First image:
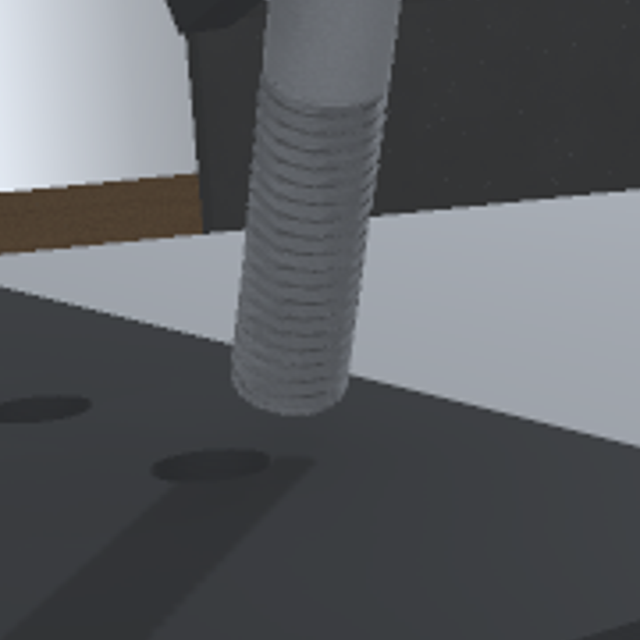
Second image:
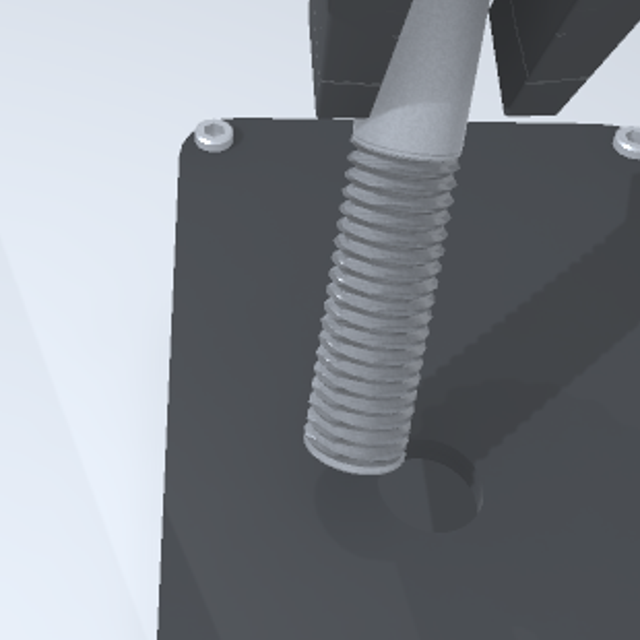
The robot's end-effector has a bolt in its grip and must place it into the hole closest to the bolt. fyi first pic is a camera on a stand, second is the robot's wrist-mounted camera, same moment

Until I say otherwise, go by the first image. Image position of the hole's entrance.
(211, 465)

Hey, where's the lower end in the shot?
(288, 381)

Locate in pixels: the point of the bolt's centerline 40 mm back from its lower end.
(330, 36)

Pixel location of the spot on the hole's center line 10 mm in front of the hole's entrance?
(202, 366)

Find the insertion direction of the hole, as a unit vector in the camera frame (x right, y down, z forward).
[0.08, 0.96, 0.27]

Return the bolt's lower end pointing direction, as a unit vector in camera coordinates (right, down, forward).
[-0.10, 0.74, 0.66]

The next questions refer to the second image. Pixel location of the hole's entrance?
(430, 484)

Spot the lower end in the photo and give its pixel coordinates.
(353, 449)

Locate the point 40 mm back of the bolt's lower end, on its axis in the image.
(412, 111)

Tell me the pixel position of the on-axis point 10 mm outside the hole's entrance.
(443, 435)

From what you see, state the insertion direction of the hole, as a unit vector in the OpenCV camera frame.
[0.00, 0.75, 0.66]

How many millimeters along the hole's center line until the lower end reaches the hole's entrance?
6.6 mm

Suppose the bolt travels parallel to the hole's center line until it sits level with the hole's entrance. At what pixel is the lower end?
(347, 481)

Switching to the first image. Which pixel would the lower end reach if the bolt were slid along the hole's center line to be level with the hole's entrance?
(293, 445)

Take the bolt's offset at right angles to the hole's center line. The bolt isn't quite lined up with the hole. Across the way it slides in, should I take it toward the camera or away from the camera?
toward

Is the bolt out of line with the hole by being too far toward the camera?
No

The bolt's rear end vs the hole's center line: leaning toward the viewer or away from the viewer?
Toward

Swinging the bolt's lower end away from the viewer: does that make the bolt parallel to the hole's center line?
No

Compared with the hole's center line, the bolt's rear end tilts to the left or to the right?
Right

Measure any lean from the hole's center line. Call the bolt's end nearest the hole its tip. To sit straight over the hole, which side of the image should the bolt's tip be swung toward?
Right
